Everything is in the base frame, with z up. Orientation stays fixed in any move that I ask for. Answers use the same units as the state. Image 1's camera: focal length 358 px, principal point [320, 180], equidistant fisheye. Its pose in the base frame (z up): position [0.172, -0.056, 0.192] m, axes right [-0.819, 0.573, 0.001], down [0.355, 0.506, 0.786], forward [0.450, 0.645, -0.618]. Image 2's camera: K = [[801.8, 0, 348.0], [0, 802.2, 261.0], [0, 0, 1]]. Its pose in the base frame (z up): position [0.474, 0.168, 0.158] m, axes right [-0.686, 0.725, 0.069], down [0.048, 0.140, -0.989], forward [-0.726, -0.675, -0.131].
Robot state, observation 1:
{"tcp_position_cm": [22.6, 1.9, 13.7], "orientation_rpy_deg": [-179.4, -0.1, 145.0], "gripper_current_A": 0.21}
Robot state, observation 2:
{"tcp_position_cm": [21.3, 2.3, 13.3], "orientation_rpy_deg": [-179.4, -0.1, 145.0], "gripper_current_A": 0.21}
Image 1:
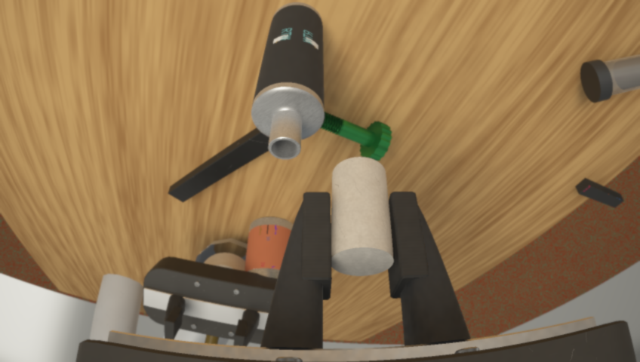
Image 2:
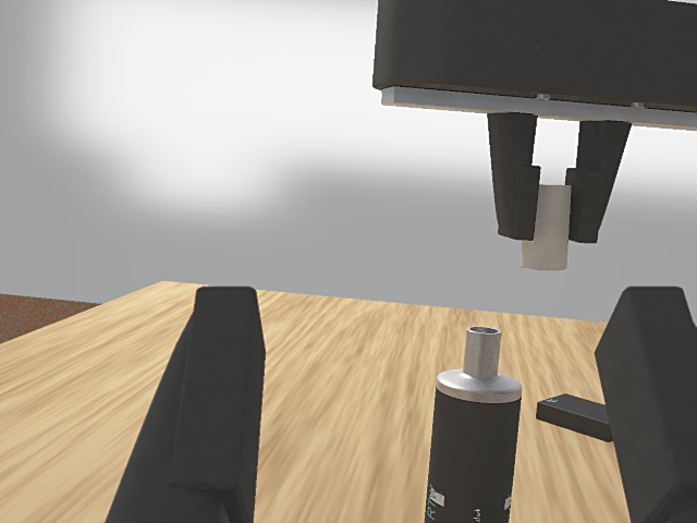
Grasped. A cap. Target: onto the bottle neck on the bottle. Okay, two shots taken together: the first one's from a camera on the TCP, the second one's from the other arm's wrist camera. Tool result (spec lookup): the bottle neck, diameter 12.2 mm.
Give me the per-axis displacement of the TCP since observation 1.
[-1.3, 0.4, -0.4]
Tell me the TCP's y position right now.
2.3 cm
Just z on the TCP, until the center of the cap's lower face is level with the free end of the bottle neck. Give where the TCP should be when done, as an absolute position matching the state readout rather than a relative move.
[21.3, 2.3, 11.2]
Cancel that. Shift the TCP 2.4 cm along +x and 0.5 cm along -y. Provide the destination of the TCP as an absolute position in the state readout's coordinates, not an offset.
[23.7, 1.8, 13.3]
